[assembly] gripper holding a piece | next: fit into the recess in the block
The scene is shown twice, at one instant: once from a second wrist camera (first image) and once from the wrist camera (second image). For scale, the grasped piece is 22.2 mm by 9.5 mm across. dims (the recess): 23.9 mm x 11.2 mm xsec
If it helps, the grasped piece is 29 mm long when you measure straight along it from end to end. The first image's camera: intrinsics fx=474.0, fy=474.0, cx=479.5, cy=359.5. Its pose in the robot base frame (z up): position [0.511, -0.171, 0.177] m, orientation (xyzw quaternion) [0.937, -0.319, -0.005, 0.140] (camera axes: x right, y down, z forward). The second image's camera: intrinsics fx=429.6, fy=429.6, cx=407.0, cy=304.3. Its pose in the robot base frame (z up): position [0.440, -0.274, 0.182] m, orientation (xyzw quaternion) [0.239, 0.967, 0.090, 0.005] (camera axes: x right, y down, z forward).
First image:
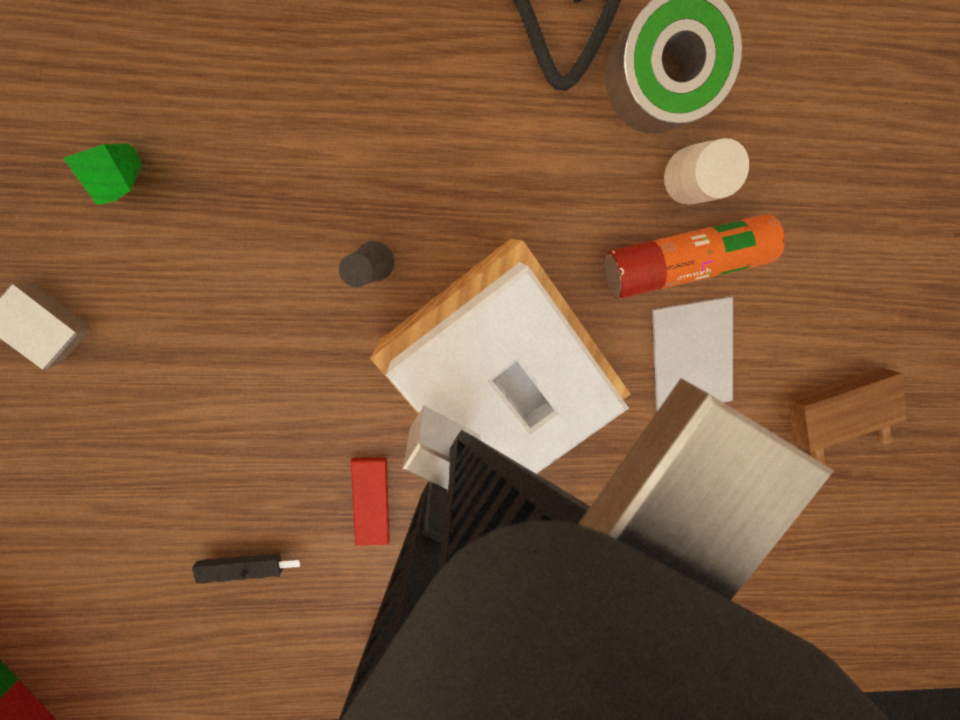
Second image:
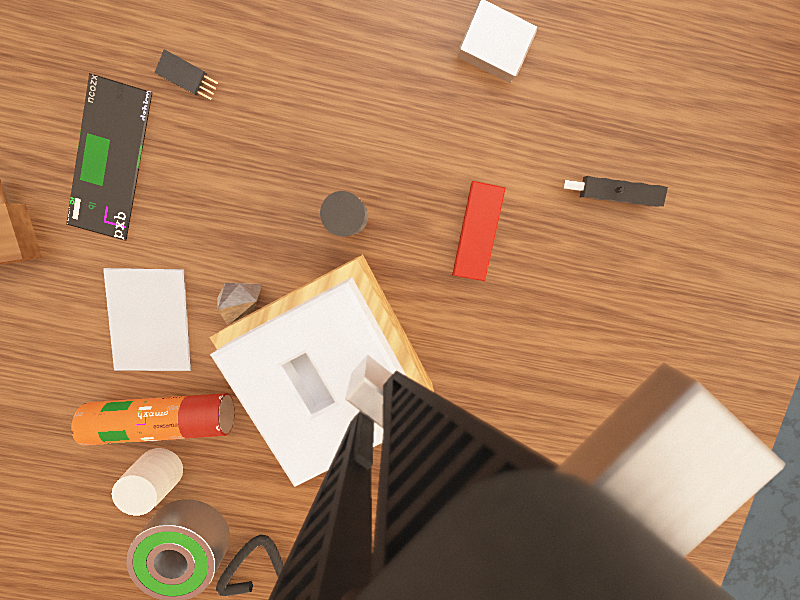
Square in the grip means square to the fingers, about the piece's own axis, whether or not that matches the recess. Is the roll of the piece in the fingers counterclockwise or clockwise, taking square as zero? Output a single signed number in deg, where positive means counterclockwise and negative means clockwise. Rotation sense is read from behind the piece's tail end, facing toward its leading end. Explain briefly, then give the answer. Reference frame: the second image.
Across its leading end, its midline runs from (361, 364) to (402, 396)
Square in the fingers, that would run from (361, 364) to (402, 396)
So it's rolled about 0°
So: 0
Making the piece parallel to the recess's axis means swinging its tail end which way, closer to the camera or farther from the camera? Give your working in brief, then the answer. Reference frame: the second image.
If it were straight, the piece would be seen about 20° from end-on
It's seen about 19° from end-on
Its tail end leans 20 - 19 = 1° closer to the camera, so its leading end points farther from the camera
So: Farther
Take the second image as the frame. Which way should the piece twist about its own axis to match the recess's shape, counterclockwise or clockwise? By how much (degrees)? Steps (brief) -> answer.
Across its leading end, its midline runs from (361, 364) to (402, 396)
Matched to the recess, that would run from (369, 357) to (394, 403)
So it's rolled about 22° counterclockwise
So: Clockwise, 22°
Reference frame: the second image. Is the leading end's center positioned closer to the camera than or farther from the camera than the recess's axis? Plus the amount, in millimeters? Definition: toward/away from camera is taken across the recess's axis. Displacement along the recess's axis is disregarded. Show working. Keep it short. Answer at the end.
The second image: leading end at (381, 380), recess at (308, 385)
The first image: leading end at (445, 430), recess at (524, 396)
Let g be the gap along the axis, d the offset away from the second image's camera, and s the offset to the right in the second image
s ≈ 26.9 mm
In the second image it looks -13.8 mm out along the axis: 0.4 g + 0.9 d - 0.17 s = -13.8
In the first image it looks -1.8 mm out along the axis: 0.38 g - 0.76 d - 0.53 s = -1.8
Solving: g = 6.5 mm, d = -13.1 mm
So: Closer, 13.1 mm
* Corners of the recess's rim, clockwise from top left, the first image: (492, 381), (517, 362), (555, 412), (531, 429)
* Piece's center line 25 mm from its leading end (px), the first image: (444, 467)
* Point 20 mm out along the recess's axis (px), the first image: (535, 418)
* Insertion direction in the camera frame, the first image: [-0.08, -0.27, 0.96]
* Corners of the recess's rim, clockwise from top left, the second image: (280, 366), (305, 353), (335, 403), (310, 416)
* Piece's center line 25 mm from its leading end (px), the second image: (381, 405)
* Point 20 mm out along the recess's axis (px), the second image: (297, 405)
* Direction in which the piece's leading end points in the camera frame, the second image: [-0.05, -0.15, 0.99]
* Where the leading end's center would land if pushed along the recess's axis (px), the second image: (382, 374)
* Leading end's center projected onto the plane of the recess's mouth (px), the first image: (445, 422)
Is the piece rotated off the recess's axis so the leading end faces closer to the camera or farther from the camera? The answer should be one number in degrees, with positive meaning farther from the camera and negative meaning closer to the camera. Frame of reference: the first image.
-1
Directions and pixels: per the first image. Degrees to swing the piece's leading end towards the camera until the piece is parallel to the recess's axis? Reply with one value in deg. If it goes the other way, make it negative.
-1
